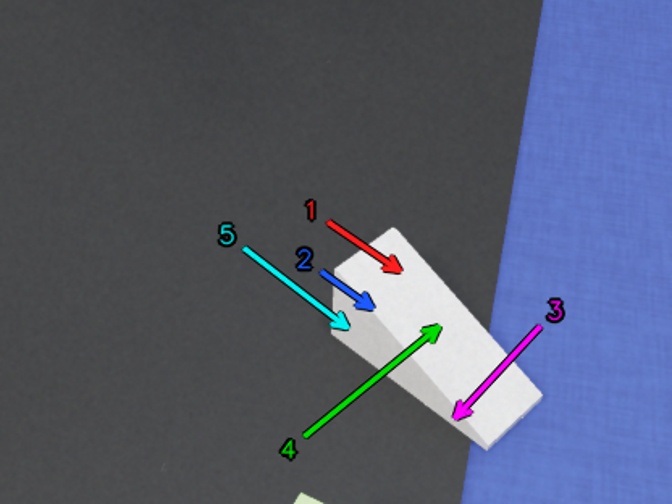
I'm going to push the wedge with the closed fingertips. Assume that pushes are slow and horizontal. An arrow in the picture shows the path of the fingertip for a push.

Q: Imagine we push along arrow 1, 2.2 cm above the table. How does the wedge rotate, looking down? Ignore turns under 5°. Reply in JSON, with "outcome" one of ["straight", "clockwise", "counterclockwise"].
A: {"outcome": "clockwise"}
